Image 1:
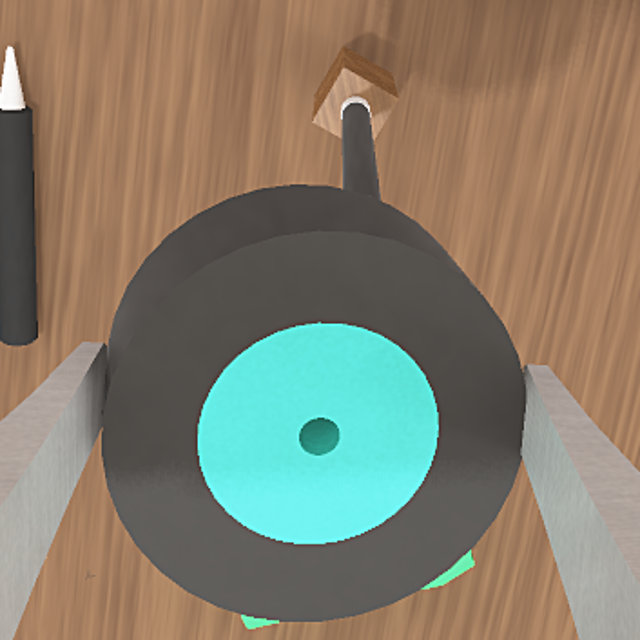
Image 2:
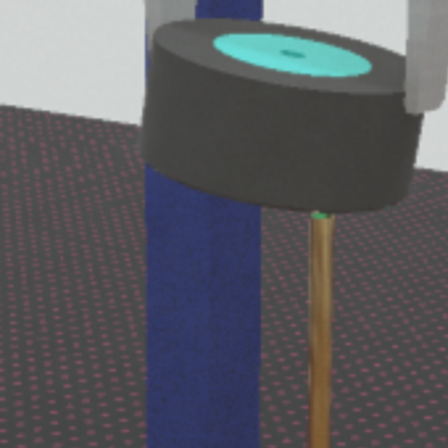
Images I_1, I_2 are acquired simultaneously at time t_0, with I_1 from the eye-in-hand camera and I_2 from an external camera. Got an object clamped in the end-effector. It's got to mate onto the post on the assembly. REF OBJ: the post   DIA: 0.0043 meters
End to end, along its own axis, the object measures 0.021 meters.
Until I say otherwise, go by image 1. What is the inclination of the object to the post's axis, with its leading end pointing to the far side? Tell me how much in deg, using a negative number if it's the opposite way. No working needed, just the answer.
0
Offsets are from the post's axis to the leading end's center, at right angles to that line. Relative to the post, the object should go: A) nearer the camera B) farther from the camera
B
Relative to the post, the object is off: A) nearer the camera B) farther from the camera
A
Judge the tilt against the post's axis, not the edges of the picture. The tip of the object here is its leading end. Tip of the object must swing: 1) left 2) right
2
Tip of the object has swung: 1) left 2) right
1
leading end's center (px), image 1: [295, 363]
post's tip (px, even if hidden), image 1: [373, 354]
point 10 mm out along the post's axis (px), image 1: [375, 384]
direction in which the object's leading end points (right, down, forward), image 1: [-0.13, -0.28, 0.95]
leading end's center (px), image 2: [274, 169]
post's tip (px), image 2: [322, 212]
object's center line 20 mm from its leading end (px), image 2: [291, 62]
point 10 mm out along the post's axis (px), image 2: [323, 157]
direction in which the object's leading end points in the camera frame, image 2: [-0.17, 0.95, 0.28]
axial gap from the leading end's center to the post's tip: 6.4 mm
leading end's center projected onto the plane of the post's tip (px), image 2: [274, 204]
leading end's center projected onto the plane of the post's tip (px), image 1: [297, 345]
